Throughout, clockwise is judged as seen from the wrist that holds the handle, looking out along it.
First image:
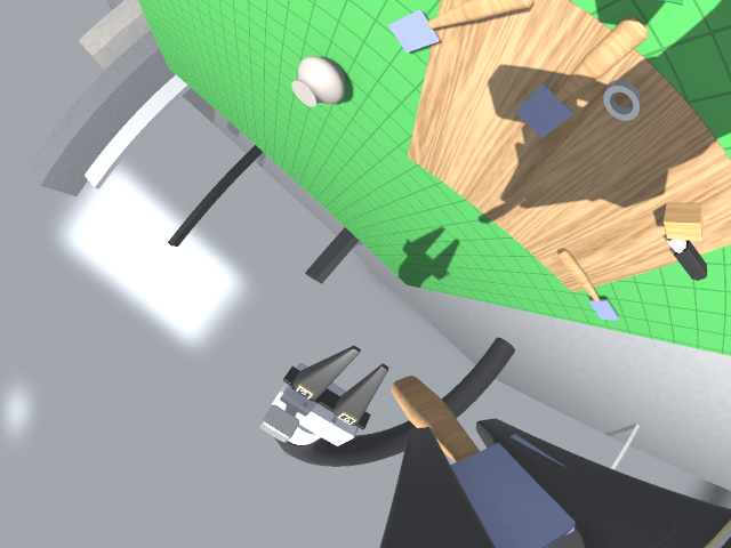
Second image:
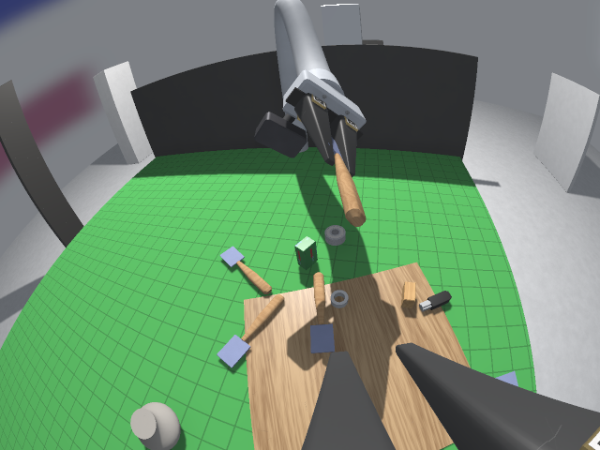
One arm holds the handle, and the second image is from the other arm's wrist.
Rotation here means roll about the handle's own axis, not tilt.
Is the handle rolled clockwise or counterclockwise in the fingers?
Counterclockwise
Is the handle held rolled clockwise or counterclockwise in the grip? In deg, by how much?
Counterclockwise, 16°
